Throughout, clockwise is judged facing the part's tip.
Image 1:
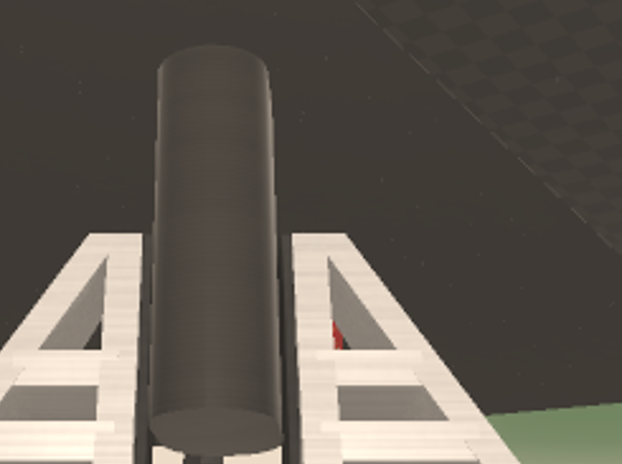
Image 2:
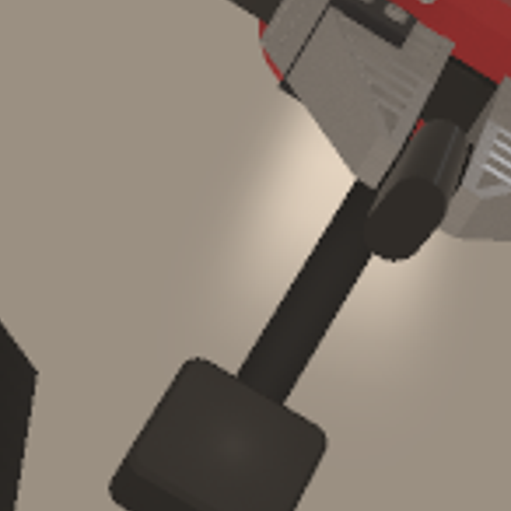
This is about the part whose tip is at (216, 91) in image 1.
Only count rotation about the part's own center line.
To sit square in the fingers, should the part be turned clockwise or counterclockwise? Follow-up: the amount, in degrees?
counterclockwise, 6°
